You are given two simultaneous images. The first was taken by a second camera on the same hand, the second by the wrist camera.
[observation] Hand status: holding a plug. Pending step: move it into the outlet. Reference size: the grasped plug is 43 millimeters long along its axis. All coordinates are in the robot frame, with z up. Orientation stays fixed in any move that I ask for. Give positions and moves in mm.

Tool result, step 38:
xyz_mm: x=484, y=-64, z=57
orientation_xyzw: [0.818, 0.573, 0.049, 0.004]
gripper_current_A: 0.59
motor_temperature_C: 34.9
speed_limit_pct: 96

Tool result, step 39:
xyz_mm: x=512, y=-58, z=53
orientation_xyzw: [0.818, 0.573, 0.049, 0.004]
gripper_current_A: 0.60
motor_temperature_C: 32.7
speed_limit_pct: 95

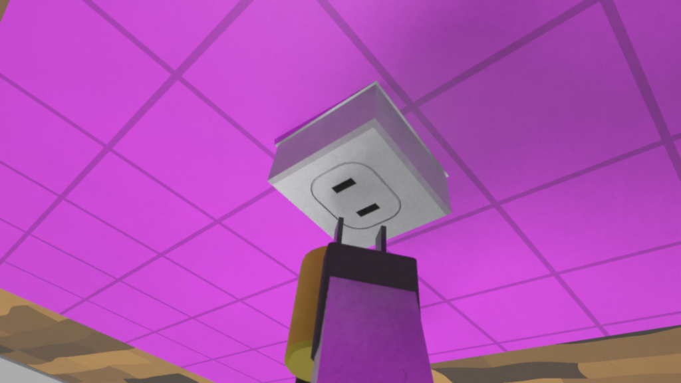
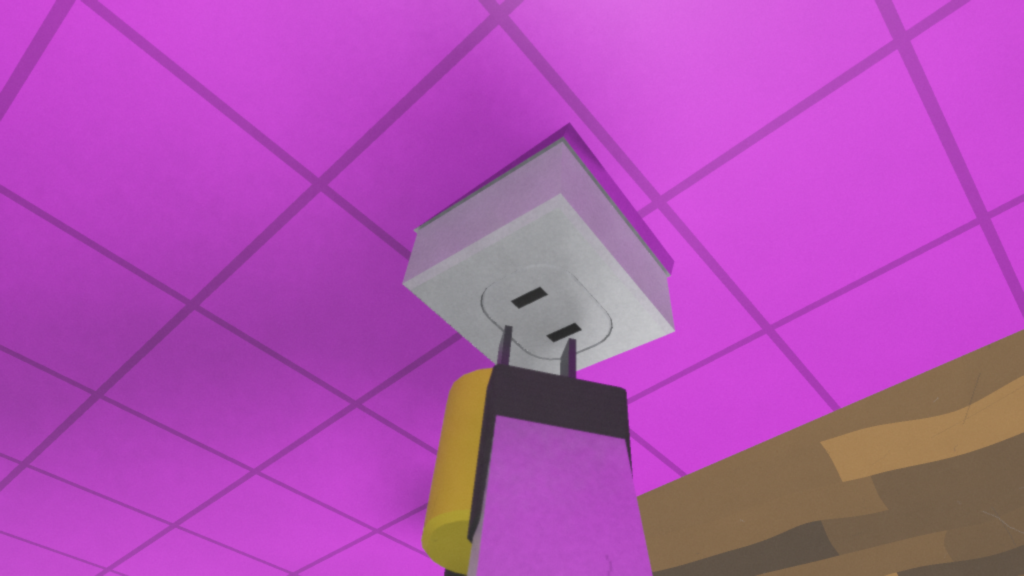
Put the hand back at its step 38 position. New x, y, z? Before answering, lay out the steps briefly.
Now at x=512, y=-58, z=53
Move by x=-28, y=-6, z=4
x: 512 - 28 = 484
y: -58 - 6 = -64
z: 53 + 4 = 57
So: x=484, y=-64, z=57
